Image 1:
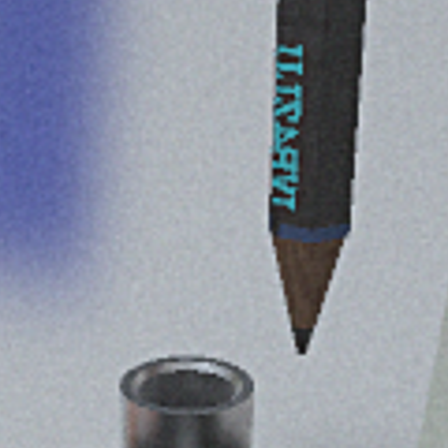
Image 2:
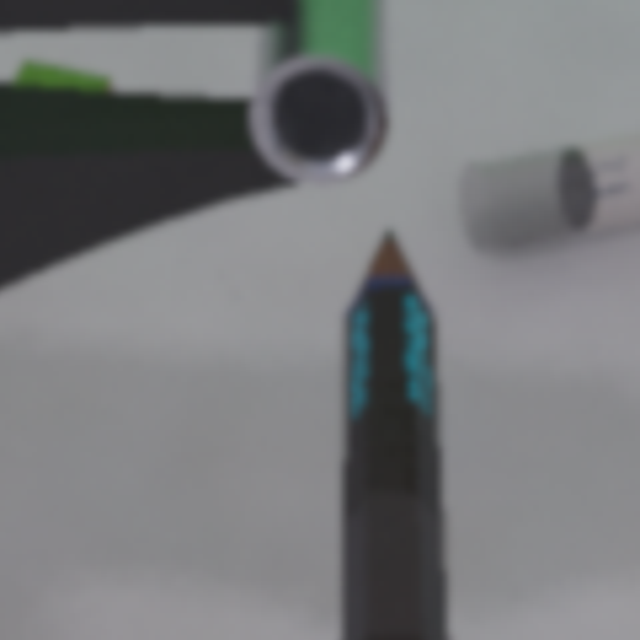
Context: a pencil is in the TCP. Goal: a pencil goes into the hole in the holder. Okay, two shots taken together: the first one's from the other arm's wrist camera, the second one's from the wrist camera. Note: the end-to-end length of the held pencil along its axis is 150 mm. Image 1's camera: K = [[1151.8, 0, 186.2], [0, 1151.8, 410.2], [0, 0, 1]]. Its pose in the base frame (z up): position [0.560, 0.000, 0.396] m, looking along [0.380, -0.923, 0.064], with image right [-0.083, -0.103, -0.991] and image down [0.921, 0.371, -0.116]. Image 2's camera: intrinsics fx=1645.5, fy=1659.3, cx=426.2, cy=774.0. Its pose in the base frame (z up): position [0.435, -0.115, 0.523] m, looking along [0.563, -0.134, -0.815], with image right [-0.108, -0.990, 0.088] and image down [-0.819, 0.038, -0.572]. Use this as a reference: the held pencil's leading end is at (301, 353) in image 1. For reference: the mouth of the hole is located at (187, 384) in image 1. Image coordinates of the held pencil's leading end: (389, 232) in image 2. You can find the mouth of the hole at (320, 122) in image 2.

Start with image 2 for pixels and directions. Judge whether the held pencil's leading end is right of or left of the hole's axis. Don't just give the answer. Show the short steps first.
Leading end at (389, 232), hole at (320, 122)
Gap along the axis ≈ 0.7 mm
Pushed straight in, it lands at (389, 229)
Its miss has a component of 70.0 px right
Scale that way ≈ 8.12 px/mm
Offset = 70.0 / 8.12 = 8.6 mm
Answer: Right

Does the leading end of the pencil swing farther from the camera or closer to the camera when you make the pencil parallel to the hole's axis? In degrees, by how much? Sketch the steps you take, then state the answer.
Leading end at (389, 232)
50 mm back along its center line: (392, 500)
If it were straight, that would be at (392, 500)
The difference has a component of 0.7 px farther from the camera
At about 7.12 px/mm, that's 0.7 / 7.12 = 0.1 mm
Its tail end leans asin(0.1 / 50) = 0° that way
Answer: 0 degrees

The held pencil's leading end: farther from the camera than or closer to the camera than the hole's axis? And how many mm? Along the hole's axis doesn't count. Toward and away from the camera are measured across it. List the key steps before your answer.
Image 2: leading end at (389, 232), hole at (320, 122)
Image 1: leading end at (301, 353), hole at (187, 384)
Let g be the gap along the axis, d the offset away from image 2's camera, and s the offset to the right in image 2
s ≈ 8.6 mm
In image 2 it looks 12.3 mm out along the axis: 0.49 g + 0.87 d - 0.04 s = 12.3
In image 1 it looks 4.0 mm out along the axis: 0.9 g - 0.03 d + 0.44 s = 4.0
Solving: g = 0.7 mm, d = 14.1 mm
Answer: 14.1 mm farther
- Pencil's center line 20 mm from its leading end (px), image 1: (309, 201)
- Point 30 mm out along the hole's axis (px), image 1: (187, 139)
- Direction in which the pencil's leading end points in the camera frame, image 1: [0.00, 0.89, 0.46]
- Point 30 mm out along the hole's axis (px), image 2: (314, 269)
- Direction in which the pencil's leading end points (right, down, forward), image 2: [-0.02, -0.78, 0.63]
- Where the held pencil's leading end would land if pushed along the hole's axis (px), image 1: (301, 358)

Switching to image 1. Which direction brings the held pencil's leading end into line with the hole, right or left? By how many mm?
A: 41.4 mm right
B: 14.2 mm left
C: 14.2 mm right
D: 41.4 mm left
B

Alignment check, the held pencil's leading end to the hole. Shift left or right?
Left
